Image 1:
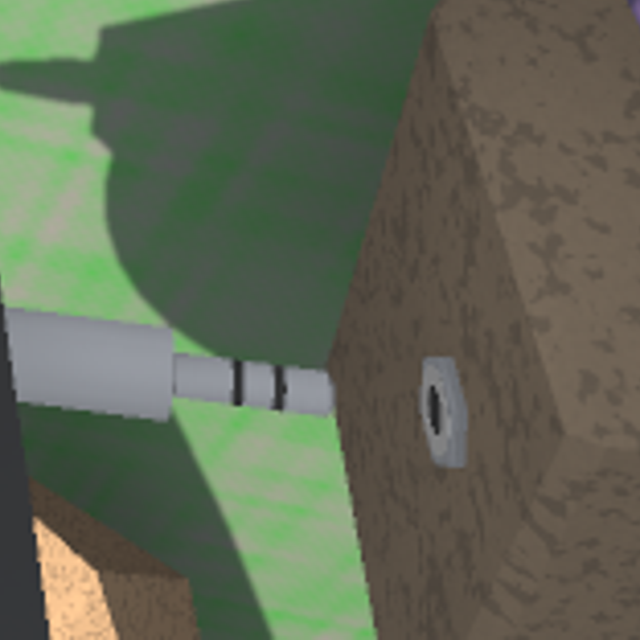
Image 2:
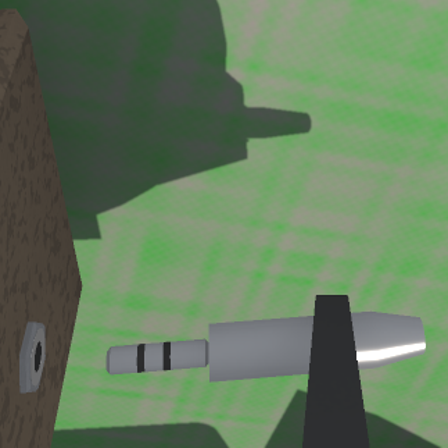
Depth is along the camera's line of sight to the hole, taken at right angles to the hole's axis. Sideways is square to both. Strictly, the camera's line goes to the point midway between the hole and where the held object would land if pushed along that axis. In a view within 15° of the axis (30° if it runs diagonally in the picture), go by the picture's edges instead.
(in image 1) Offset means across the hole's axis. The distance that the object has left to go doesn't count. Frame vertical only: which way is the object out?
Toward the top

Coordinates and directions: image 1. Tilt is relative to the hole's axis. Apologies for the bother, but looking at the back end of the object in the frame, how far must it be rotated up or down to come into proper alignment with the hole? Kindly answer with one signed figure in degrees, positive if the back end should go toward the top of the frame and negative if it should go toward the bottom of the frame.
-4°

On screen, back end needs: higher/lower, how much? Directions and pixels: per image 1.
Lower, 4°

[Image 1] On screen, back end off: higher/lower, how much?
Higher, 4°

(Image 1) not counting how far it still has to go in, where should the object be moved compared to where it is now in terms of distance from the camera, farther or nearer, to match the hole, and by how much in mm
farther, 1.3 mm

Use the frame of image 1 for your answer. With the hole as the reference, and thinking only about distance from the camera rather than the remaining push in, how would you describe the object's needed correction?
Further from the camera

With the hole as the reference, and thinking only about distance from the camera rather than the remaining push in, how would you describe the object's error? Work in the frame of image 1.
Closer to the camera than the target
